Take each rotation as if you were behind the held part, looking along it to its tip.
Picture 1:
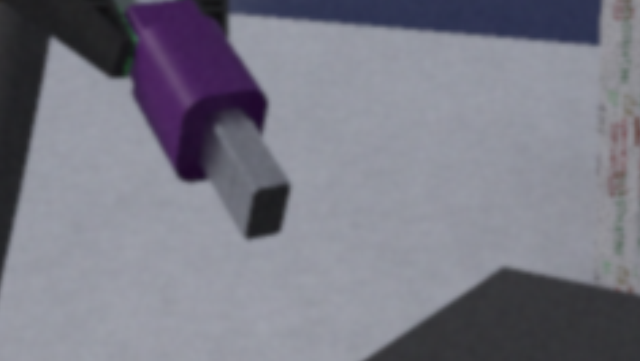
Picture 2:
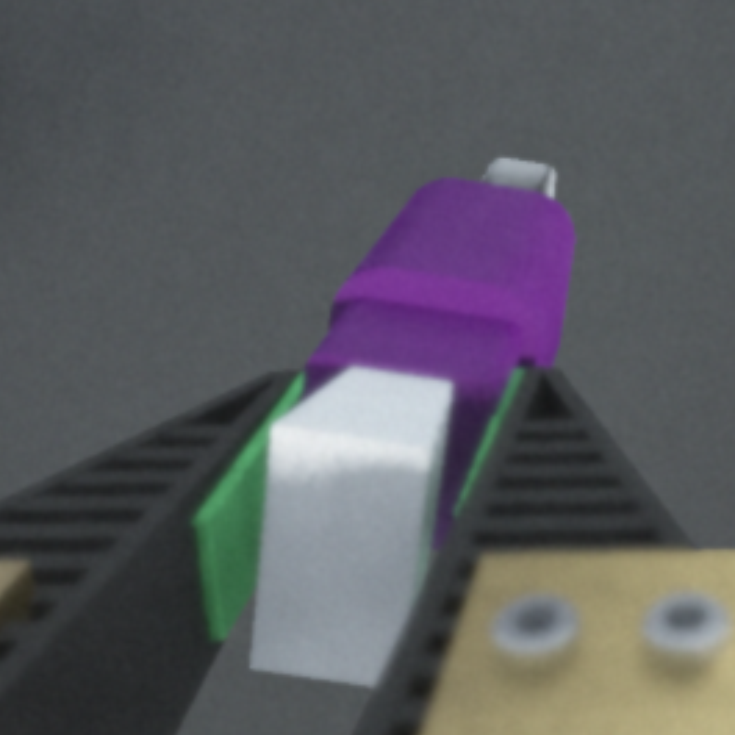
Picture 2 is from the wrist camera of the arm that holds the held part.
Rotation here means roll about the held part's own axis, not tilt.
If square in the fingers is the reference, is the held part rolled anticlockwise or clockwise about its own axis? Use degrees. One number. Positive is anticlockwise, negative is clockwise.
-11
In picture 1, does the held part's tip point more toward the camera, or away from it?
toward
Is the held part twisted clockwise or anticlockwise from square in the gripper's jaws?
clockwise
